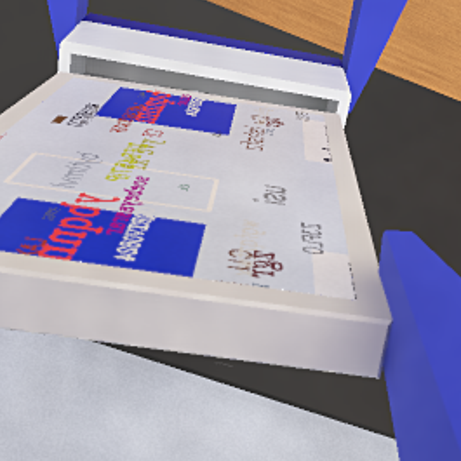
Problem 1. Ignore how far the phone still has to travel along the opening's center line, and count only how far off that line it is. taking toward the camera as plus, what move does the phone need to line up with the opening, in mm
-3.5 mm
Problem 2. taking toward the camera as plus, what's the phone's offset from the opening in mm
+3.5 mm
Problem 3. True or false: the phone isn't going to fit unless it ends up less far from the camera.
False
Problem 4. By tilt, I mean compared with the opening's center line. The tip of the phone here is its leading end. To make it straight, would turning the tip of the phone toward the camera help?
Yes
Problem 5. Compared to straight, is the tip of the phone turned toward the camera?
No
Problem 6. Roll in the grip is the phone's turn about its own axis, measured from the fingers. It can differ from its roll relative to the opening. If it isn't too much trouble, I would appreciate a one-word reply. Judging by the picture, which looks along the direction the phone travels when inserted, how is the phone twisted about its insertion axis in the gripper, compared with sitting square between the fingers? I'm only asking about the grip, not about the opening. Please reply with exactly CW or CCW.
CW
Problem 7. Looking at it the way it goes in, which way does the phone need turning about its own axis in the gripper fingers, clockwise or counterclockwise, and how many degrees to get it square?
6° counterclockwise
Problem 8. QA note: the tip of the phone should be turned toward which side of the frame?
Left
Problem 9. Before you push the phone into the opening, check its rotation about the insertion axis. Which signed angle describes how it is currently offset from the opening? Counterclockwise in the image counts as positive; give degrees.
+2°
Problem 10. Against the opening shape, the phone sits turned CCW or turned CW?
CCW
